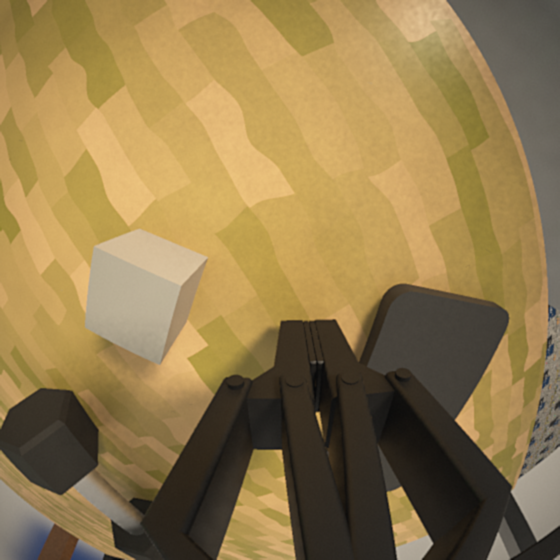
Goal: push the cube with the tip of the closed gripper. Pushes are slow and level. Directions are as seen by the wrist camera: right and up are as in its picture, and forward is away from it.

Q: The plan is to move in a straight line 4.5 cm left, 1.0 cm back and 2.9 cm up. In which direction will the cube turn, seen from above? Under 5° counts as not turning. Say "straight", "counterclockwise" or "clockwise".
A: counterclockwise

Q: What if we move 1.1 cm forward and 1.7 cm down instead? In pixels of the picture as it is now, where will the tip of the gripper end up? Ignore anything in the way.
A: (304, 375)

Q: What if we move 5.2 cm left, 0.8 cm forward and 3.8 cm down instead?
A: (192, 413)

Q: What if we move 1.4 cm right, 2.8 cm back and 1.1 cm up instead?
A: (363, 330)
